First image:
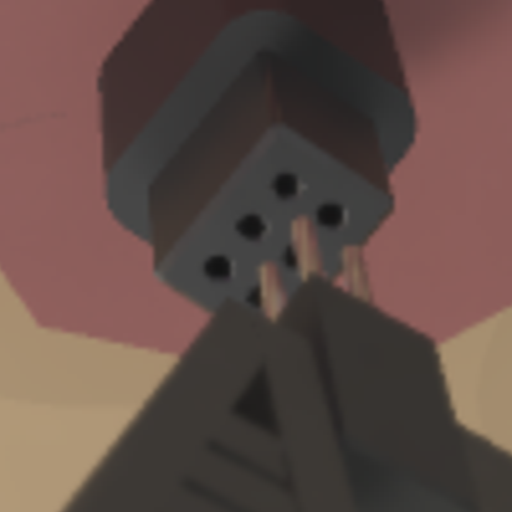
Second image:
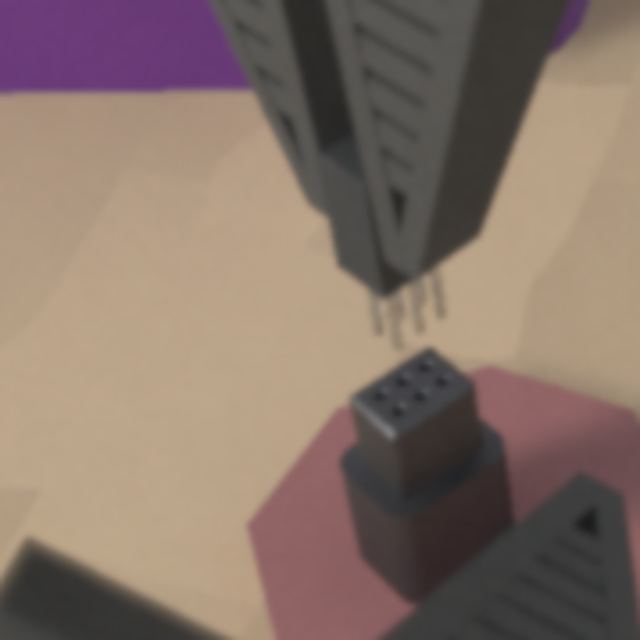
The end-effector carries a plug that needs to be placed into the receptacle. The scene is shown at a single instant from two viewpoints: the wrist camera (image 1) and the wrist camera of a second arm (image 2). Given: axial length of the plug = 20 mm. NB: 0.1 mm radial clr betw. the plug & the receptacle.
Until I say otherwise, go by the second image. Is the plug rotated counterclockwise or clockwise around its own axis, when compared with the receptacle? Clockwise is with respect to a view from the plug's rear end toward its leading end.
counterclockwise
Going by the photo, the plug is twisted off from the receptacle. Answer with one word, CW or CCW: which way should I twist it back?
CW
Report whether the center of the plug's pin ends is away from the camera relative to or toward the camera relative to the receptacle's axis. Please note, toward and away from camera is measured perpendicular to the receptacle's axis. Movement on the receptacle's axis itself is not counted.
away
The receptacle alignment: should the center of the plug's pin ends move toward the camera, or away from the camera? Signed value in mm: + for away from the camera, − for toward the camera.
-1
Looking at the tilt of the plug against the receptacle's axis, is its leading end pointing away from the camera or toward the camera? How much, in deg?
away, 2°
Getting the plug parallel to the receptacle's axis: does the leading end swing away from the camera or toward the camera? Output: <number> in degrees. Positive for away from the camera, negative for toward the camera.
-2
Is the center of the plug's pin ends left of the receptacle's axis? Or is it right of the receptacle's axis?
right
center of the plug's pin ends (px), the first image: (294, 286)
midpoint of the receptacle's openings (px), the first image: (275, 243)
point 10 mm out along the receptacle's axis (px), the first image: (293, 352)
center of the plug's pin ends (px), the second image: (410, 323)
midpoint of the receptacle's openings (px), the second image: (411, 387)
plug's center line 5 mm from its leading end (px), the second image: (403, 282)
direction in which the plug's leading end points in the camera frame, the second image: [0.05, 0.73, 0.68]
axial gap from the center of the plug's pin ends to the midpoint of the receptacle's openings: 7 mm
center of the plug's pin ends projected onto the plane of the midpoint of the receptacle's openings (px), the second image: (418, 377)
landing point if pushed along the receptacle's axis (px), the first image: (281, 216)
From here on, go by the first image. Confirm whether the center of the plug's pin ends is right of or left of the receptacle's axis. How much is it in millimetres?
right, 1 mm
